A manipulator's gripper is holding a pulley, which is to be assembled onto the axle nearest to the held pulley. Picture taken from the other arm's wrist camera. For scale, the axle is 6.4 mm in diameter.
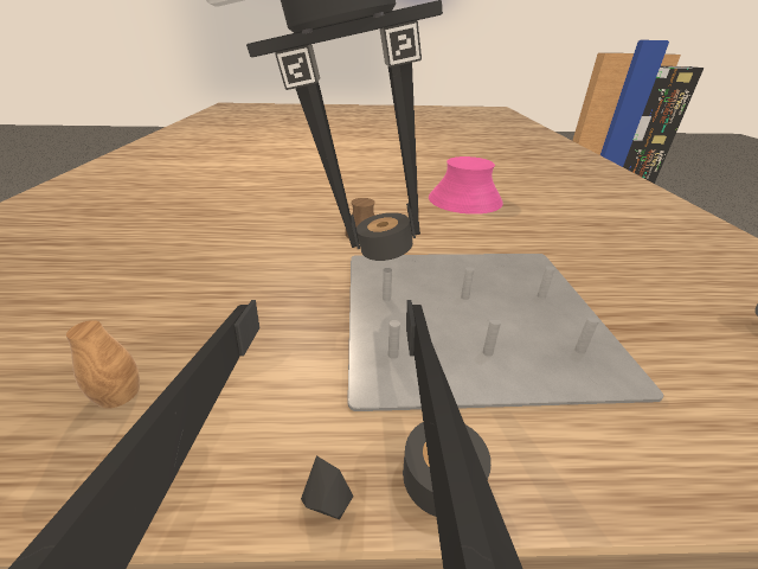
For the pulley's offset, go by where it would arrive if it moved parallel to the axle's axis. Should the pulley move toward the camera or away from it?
toward

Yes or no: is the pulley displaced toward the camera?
No

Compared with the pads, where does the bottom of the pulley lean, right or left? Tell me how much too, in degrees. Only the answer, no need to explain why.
0.0°

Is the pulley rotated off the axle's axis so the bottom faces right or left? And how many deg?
11.5° right

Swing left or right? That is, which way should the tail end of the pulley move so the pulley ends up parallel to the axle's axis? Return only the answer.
Right
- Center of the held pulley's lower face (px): (387, 247)
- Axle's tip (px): (387, 270)
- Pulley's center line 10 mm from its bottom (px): (384, 234)
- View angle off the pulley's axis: 62.0°

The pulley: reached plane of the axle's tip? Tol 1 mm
No
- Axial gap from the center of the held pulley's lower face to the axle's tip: 14.9 mm
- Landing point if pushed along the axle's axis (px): (386, 265)
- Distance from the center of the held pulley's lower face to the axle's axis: 5.7 mm
